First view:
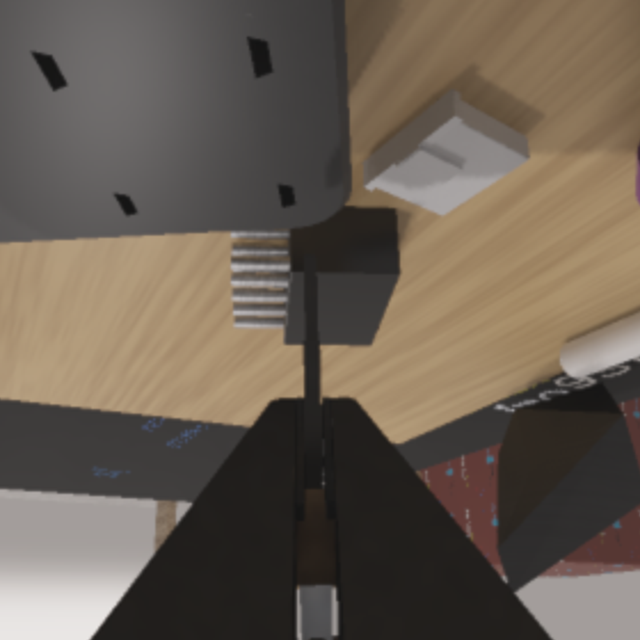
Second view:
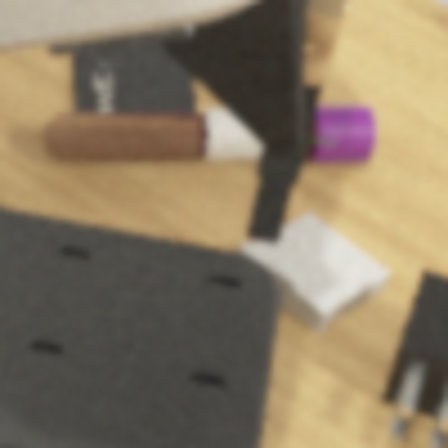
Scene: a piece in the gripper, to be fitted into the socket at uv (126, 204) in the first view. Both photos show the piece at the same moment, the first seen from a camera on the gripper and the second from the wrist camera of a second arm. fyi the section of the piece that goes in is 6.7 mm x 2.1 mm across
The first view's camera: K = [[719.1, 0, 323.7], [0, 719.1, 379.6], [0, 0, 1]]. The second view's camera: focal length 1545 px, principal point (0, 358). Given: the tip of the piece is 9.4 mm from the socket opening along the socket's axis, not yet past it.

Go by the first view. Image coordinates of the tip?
(310, 260)
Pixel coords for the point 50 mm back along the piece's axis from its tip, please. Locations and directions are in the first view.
(315, 565)
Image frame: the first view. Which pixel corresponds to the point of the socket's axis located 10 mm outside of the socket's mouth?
(122, 257)
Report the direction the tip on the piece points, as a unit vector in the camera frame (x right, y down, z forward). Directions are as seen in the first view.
[-0.02, -0.94, 0.34]
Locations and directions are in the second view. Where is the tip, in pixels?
(262, 239)
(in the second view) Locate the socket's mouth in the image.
(208, 379)
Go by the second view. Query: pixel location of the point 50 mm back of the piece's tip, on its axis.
(315, 21)
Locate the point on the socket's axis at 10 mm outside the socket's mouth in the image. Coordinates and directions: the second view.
(216, 341)
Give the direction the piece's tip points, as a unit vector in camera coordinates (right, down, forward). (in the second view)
[-0.05, 0.69, 0.73]
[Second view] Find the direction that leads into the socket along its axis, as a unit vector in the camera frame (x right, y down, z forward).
[-0.05, 0.69, 0.73]
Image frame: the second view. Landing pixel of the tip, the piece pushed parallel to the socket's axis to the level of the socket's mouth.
(254, 275)
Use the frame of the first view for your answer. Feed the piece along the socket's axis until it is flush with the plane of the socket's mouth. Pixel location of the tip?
(309, 212)
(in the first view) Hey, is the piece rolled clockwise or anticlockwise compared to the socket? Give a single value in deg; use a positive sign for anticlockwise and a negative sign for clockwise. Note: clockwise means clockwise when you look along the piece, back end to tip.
-4
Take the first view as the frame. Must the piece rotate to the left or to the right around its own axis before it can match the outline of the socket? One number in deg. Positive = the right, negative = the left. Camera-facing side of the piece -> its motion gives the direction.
-4
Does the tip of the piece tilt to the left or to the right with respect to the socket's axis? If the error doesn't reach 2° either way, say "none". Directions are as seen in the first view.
none
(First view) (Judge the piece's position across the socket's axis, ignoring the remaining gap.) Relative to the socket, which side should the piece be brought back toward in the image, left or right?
Left
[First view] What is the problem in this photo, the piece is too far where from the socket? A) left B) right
B
